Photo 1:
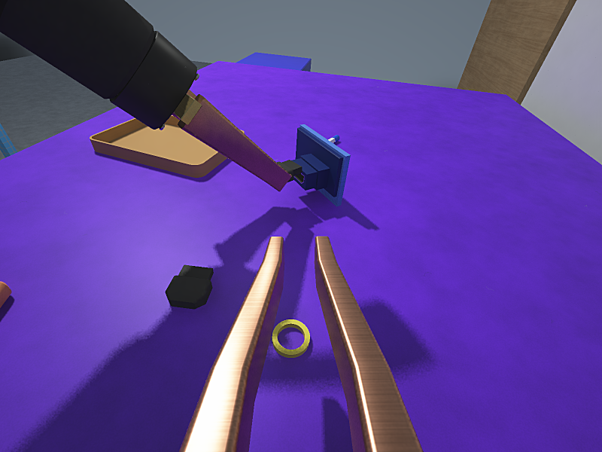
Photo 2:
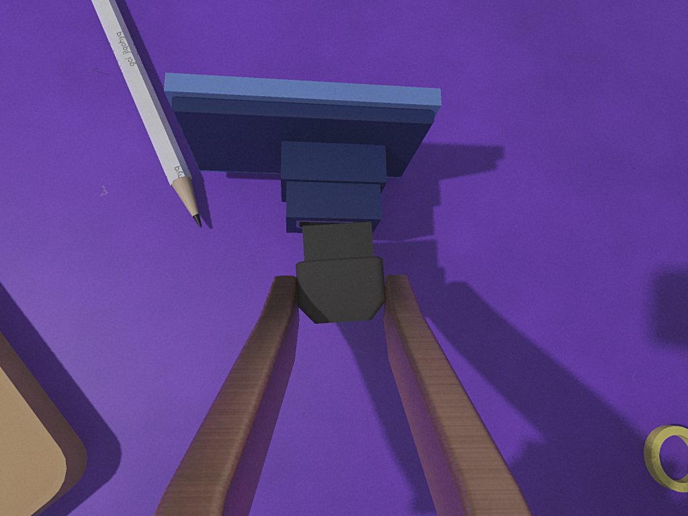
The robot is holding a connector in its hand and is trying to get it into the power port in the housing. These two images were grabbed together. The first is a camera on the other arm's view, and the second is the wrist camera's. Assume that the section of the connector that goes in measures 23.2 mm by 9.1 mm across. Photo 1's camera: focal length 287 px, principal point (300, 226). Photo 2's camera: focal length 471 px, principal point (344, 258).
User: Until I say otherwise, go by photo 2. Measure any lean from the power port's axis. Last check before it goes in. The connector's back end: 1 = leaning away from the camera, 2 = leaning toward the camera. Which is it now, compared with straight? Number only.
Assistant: 1
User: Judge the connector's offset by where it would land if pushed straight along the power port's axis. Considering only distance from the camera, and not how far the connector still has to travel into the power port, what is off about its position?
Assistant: It is too close to the camera
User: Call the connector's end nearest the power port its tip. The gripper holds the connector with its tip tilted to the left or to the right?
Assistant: The tip is tilted to the left.
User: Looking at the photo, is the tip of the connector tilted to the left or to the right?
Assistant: To the left.
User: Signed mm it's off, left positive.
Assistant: -2 mm
